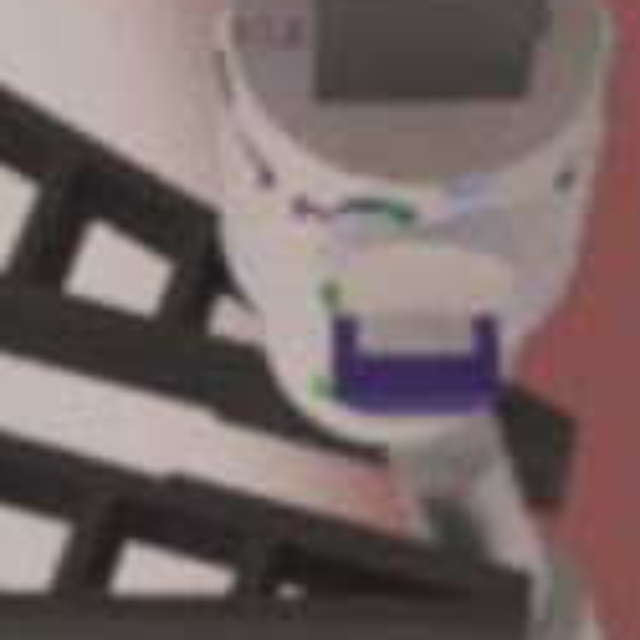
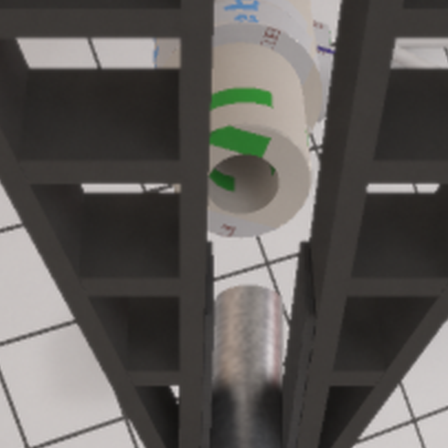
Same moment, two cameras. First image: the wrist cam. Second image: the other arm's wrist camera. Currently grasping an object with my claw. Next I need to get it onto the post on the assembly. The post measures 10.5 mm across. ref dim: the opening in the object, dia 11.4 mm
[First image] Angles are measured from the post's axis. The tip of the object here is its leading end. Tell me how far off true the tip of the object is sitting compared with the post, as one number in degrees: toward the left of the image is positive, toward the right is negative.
11°

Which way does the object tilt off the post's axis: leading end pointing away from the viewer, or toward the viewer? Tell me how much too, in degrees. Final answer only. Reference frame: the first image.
4° away

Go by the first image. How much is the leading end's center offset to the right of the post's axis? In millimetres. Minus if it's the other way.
-0.5

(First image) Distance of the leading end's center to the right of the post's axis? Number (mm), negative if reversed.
-0.5

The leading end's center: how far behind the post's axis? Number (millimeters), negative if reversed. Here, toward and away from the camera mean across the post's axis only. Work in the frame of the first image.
2.2

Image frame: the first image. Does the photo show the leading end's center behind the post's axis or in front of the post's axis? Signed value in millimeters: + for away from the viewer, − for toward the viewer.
2.2
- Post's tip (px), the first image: (443, 443)
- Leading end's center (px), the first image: (390, 327)
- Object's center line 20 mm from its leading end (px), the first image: (400, 219)
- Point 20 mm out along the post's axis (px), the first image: (407, 352)
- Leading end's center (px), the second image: (242, 184)
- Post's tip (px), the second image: (248, 305)
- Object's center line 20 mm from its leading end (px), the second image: (237, 106)
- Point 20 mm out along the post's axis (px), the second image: (251, 198)
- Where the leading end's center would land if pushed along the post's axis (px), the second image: (239, 298)
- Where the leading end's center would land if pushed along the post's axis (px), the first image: (429, 425)
